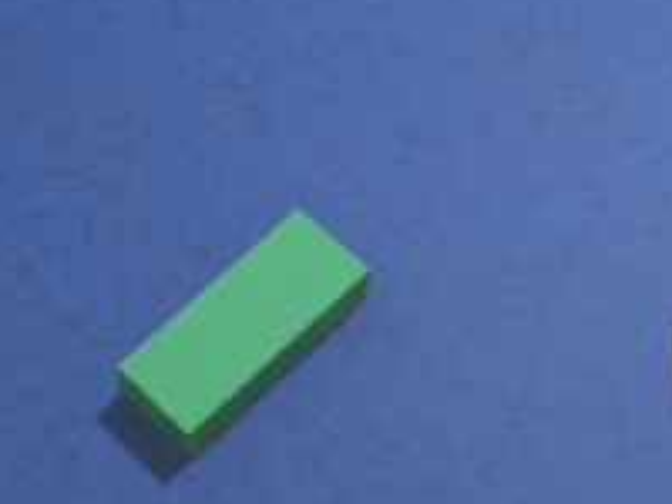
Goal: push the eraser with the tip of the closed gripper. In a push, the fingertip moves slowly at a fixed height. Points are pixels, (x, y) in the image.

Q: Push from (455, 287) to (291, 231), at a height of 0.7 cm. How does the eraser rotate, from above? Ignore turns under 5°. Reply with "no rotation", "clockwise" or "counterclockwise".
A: counterclockwise
